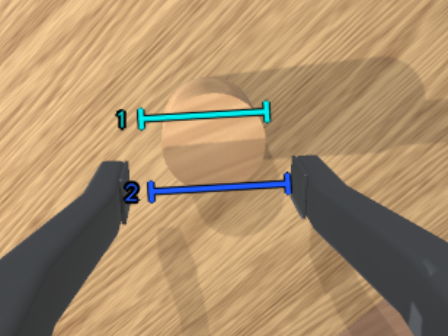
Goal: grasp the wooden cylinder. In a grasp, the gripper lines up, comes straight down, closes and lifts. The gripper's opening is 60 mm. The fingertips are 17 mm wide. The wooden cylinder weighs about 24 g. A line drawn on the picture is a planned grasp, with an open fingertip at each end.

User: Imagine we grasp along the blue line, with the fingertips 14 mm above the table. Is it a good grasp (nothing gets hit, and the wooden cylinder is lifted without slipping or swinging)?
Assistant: No
